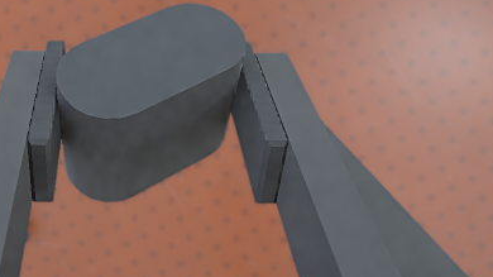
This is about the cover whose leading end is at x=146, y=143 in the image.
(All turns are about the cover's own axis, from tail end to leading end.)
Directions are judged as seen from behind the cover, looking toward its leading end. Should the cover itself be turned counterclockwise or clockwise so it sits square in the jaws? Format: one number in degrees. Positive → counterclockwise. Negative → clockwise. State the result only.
-31

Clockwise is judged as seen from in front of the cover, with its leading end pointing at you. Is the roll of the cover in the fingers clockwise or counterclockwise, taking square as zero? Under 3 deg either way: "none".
Clockwise

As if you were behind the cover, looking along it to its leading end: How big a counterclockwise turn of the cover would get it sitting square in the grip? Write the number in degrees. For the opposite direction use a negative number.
-31

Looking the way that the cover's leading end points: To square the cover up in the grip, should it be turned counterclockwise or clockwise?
Clockwise
